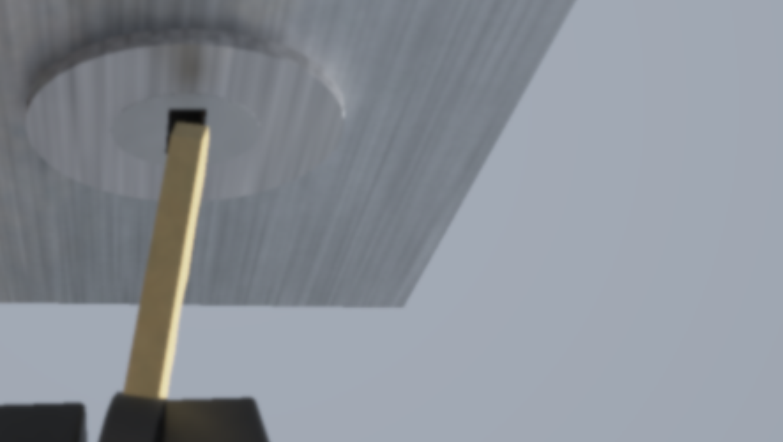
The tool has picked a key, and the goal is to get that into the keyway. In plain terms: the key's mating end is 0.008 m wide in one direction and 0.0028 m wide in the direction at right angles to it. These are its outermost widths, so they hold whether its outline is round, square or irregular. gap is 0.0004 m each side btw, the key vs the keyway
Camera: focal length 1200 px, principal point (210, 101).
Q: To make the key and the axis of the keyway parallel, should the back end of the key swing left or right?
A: right
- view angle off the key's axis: 60°
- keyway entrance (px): (185, 131)
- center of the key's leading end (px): (192, 131)
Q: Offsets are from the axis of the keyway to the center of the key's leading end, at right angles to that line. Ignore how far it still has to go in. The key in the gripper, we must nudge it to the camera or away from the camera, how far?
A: Away from the camera, 4.7 mm.
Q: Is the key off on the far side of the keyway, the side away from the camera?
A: No
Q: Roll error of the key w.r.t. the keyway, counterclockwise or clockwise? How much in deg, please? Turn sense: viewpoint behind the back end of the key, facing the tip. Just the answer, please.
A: 4° counterclockwise
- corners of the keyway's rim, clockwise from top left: (168, 107), (207, 108), (201, 154), (165, 153)
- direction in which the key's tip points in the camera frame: [0.14, -0.84, 0.52]
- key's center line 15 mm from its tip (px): (165, 286)
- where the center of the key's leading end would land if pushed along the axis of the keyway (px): (192, 106)
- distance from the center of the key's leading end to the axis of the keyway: 4.8 mm
